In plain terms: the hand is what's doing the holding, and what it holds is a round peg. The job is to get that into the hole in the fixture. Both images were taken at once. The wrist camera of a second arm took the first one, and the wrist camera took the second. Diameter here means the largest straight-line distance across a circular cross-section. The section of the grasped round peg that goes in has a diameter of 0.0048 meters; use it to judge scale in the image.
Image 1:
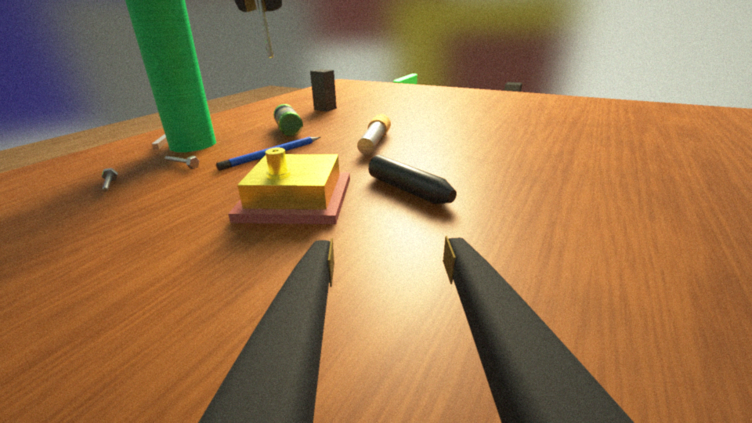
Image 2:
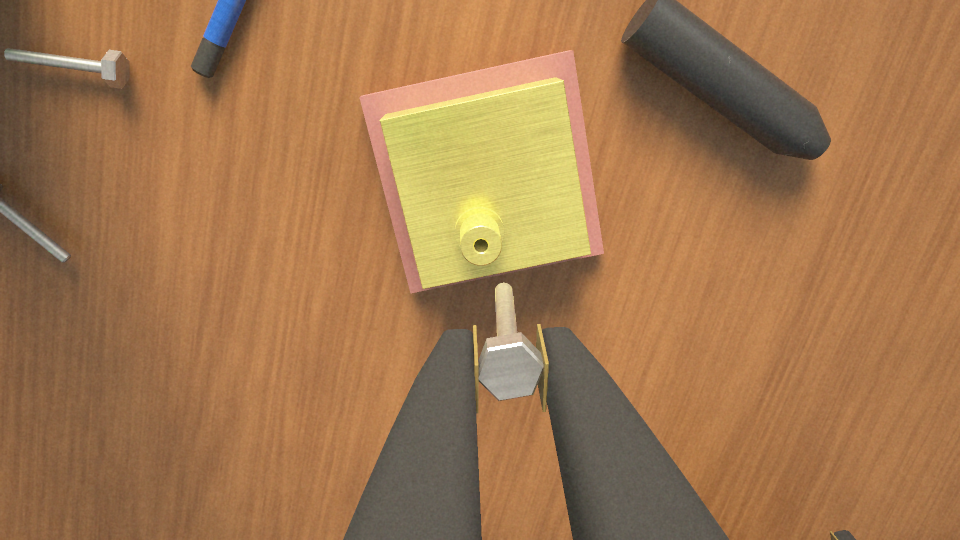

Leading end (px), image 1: [271, 57]
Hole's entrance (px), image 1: [274, 150]
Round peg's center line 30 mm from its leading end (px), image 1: [262, 12]
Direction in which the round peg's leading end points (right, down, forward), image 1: [0.06, 0.87, 0.49]
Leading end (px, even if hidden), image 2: [503, 290]
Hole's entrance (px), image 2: [481, 246]
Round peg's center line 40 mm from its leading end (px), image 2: [509, 362]
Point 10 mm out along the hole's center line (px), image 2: [482, 254]
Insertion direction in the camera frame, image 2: [-0.03, -0.33, 0.94]
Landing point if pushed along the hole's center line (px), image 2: [490, 221]
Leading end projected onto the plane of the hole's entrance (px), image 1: [284, 147]
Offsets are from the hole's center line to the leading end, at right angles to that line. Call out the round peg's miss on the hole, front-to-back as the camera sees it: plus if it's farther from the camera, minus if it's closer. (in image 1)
+6.2 mm
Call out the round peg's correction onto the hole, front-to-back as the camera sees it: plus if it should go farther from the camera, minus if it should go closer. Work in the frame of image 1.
-6.2 mm
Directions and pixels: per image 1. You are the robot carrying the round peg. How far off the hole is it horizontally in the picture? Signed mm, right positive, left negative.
+8.0 mm
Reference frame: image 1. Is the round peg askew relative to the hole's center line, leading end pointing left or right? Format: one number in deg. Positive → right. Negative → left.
2
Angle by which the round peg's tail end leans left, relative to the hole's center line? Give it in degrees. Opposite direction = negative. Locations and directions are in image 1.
2
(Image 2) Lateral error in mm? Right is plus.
4.9 mm
